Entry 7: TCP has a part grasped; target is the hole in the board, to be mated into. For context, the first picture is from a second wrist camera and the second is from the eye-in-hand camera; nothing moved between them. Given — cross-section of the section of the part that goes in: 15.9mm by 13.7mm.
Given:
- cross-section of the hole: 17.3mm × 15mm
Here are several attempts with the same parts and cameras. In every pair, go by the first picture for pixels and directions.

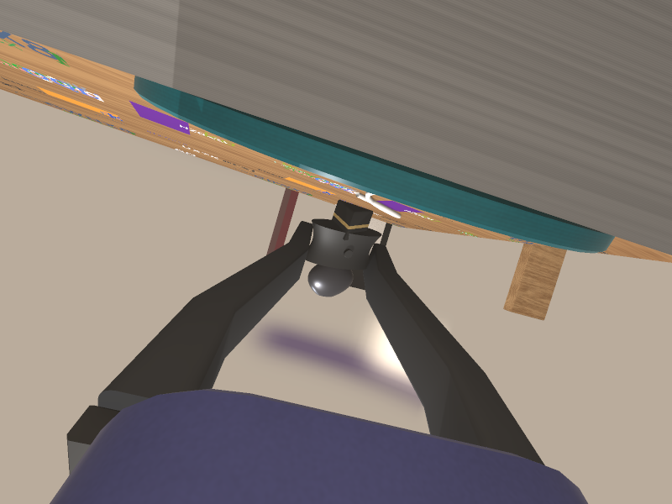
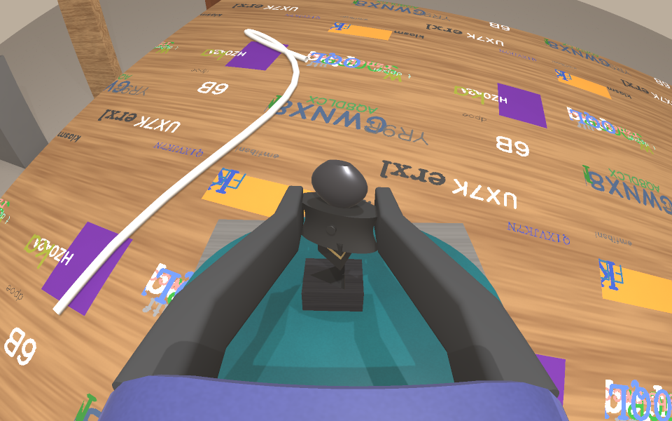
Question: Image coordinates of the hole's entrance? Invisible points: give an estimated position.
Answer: x=368, y=184

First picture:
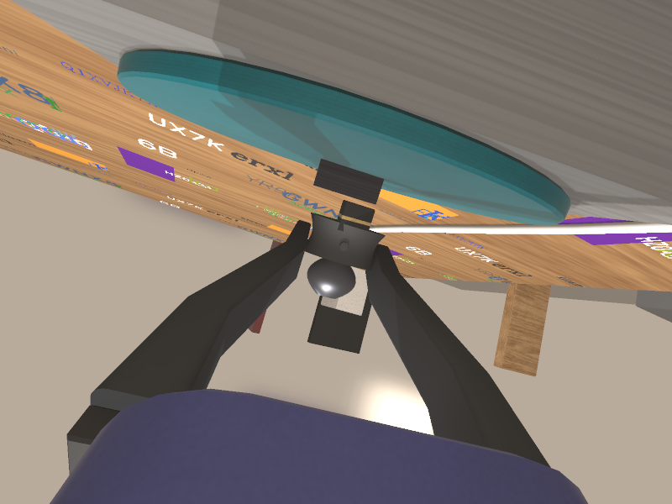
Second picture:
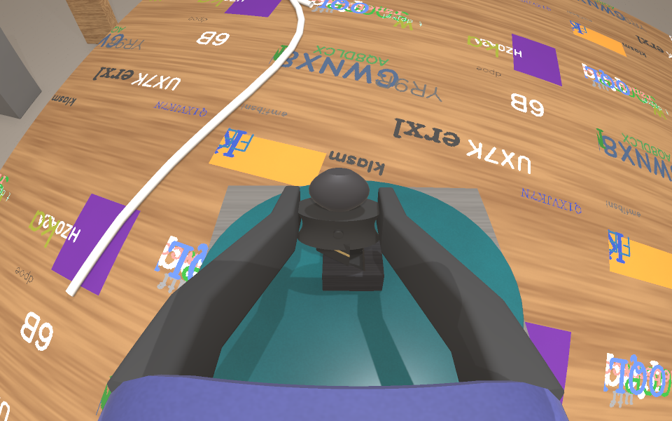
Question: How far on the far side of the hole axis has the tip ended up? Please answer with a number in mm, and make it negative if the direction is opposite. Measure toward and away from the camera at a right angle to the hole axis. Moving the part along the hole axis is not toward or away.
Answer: 1.0
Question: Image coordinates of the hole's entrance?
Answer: x=342, y=194
